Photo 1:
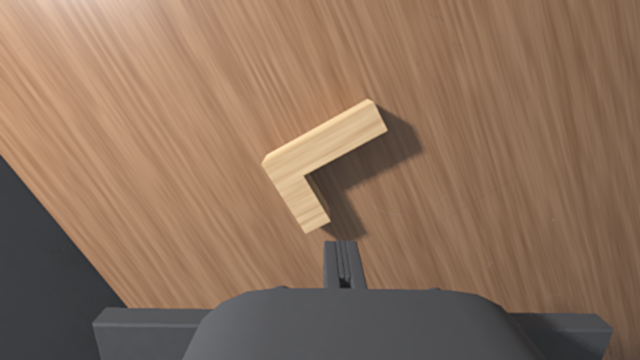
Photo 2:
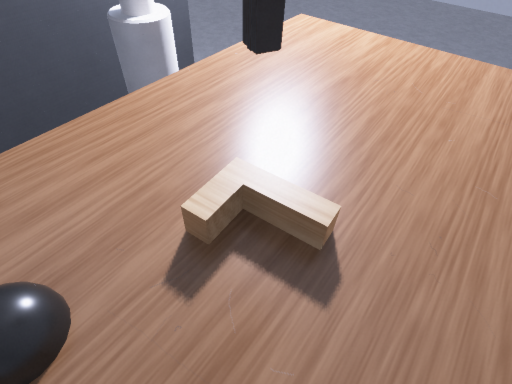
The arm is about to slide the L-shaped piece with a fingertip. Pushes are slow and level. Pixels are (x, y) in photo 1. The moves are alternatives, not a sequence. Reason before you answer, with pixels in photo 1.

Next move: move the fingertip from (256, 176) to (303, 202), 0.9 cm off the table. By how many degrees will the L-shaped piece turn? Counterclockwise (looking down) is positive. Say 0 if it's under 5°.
Center of mass: (317, 161)
Looking along the push, its line passes 3.3 cm right of the center of mass.
Pushing on the right turns it counterclockwise.
Answer: 18

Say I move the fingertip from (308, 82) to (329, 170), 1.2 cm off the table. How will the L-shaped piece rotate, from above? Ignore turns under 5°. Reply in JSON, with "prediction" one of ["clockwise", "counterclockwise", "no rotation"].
Center of mass: (317, 161)
Looking along the push, its line passes 0.7 cm left of the center of mass.
Pushing on the left turns it clockwise.
Answer: {"prediction": "clockwise"}

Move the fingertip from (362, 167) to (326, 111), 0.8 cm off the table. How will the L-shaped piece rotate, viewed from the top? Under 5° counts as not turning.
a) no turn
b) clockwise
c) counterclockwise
Center of mass: (317, 161)
Looking along the push, its line passes 2.5 cm right of the center of mass.
Pushing on the right turns it counterclockwise.
Answer: c

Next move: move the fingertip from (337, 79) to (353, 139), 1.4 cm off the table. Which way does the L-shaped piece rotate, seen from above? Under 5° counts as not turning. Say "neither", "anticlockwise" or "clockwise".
Center of mass: (317, 161)
Looking along the push, its line passes 2.9 cm left of the center of mass.
Pushing on the left turns it clockwise.
Answer: clockwise

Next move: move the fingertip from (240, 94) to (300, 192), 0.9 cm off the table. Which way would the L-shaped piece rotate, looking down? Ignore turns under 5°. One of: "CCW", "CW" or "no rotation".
Center of mass: (317, 161)
Looking along the push, its line passes 2.3 cm right of the center of mass.
Pushing on the right turns it counterclockwise.
Answer: CCW

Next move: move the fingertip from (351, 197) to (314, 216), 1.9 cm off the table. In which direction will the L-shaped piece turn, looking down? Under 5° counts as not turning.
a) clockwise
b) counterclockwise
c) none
Center of mass: (317, 161)
Looking along the push, its line passes 3.4 cm left of the center of mass.
Pushing on the left turns it clockwise.
Answer: a
